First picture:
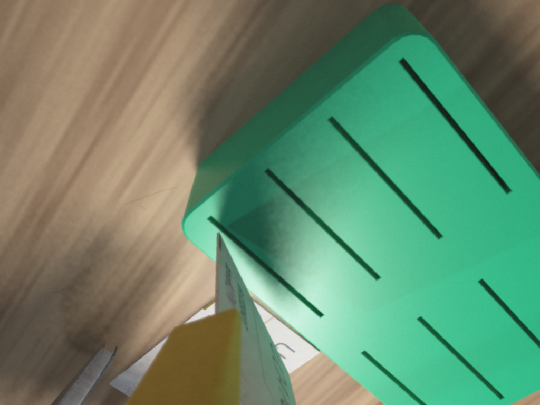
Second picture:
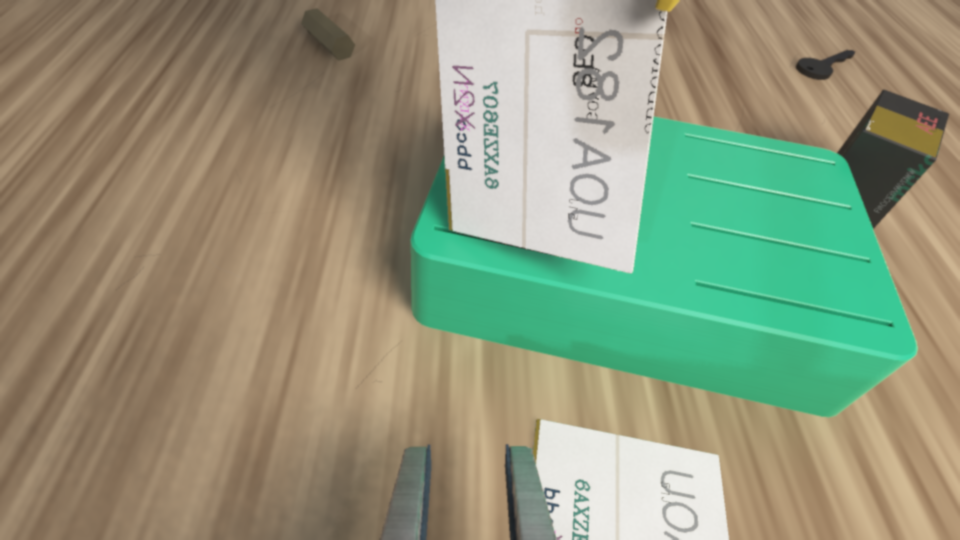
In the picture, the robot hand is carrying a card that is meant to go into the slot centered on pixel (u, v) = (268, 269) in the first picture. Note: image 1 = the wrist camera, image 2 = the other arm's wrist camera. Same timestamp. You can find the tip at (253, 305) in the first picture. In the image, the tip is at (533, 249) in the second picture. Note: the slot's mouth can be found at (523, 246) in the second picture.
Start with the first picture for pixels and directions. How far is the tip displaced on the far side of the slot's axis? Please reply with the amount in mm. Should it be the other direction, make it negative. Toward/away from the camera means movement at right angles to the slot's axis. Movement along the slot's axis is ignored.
8.2
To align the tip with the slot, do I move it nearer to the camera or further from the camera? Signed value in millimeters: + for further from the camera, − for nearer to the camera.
-8.2
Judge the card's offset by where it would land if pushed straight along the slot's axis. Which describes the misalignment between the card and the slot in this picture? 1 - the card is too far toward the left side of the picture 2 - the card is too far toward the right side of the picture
1
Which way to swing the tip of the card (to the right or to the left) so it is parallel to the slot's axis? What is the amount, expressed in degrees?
right, 5.1 deg
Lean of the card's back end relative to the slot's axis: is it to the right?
yes
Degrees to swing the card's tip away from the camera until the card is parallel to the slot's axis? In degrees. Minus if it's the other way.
-20.0
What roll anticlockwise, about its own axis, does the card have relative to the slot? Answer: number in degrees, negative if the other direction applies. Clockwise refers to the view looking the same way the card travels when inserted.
-19.1
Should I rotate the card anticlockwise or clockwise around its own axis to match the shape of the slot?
anticlockwise
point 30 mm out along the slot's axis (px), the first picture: (266, 333)
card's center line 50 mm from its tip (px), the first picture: (266, 382)
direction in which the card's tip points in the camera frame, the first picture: [-0.09, -0.19, 0.98]
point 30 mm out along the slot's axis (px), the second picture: (541, 165)
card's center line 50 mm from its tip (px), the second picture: (538, 53)
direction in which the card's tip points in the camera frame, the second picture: [0.03, 0.87, 0.50]
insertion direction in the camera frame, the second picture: [-0.08, 0.65, 0.76]
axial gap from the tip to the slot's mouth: 8.7 mm
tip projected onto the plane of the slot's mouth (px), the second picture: (528, 270)
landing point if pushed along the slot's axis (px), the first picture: (255, 288)
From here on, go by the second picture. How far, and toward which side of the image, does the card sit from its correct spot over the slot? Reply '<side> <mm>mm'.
right 2.8mm
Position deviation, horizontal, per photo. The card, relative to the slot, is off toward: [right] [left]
Right
